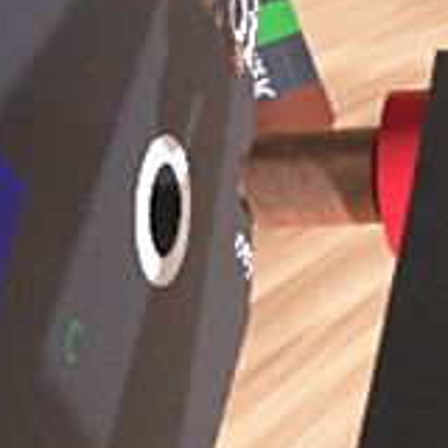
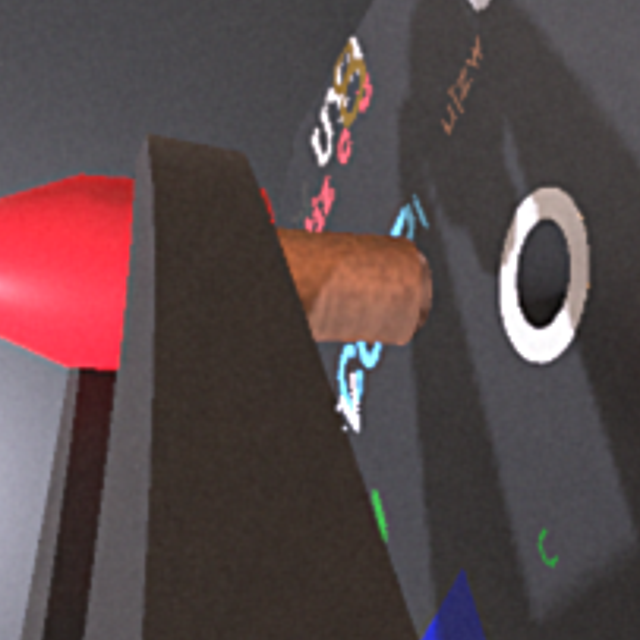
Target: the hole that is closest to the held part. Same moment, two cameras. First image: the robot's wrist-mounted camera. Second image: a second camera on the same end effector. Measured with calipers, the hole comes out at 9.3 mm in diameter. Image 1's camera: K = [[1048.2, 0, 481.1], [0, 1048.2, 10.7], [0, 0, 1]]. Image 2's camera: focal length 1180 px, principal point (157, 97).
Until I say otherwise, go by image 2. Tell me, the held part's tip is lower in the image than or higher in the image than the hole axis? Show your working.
Tip at (417, 291), hole at (541, 273)
Gap along the axis ≈ 9.2 mm
Pushed straight in, it lands at (520, 303)
Its miss has a component of 32.5 px toward the bottom of the picture
Scale that way ≈ 12.04 px/mm
Offset = 32.5 / 12.04 = 2.7 mm
Answer: Lower
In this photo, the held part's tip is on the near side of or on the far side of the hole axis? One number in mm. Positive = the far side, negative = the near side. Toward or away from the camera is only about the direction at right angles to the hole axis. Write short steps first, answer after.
Image 2: tip at (417, 291), hole at (541, 273)
Image 1: tip at (249, 181), hole at (165, 209)
Let g be the gap along the axis, d the offset away from image 2's camera, and s the offset downward in image 2
s ≈ 2.7 mm
In image 2 it looks 9.6 mm out along the axis: 0.88 g + 0.47 d - 0.01 s = 9.6
In image 1 it looks -2.4 mm across the axis (down is positive): -0.96 d + 0.27 s = -2.4
Solving: g = 9.2 mm, d = 3.3 mm
Answer: 3.3
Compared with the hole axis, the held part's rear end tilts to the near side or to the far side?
Far side
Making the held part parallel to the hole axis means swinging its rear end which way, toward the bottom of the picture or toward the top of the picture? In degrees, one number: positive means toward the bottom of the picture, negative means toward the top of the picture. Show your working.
Tip at (417, 291)
30 mm back along its center line: (57, 268)
If it were straight, that would be at (61, 247)
The difference has a component of 21.1 px toward the bottom of the picture
At about 12.63 px/mm, that's 21.1 / 12.63 = 1.7 mm
Its rear end leans asin(1.7 / 30) = 3° that way, so its tip points toward the top of the picture
Answer: -3
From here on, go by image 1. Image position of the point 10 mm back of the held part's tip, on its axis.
(353, 175)
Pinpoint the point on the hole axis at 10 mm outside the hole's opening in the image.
(266, 207)
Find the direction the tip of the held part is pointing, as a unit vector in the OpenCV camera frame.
[-0.99, 0.07, 0.11]
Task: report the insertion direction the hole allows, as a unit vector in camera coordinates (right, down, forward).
[-1.00, 0.03, 0.06]
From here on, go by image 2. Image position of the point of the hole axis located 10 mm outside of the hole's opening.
(427, 259)
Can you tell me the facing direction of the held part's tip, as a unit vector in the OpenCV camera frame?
[0.99, 0.08, 0.13]
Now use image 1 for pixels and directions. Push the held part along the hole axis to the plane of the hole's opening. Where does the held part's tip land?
(152, 183)
